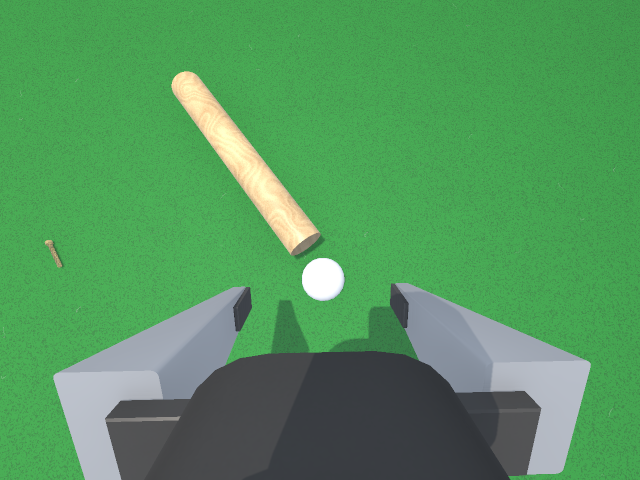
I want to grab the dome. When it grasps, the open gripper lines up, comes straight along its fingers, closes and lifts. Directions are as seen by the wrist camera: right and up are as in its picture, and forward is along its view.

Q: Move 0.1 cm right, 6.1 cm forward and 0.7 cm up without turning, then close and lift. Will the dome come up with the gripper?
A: Yes.

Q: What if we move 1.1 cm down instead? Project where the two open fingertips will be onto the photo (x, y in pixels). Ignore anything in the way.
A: [251, 317] and [390, 314]

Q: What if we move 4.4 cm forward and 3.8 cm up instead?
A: [267, 230] and [373, 228]

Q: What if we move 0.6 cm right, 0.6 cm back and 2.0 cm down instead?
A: [259, 337] and [404, 334]

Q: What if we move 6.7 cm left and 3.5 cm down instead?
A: [131, 359] and [270, 356]
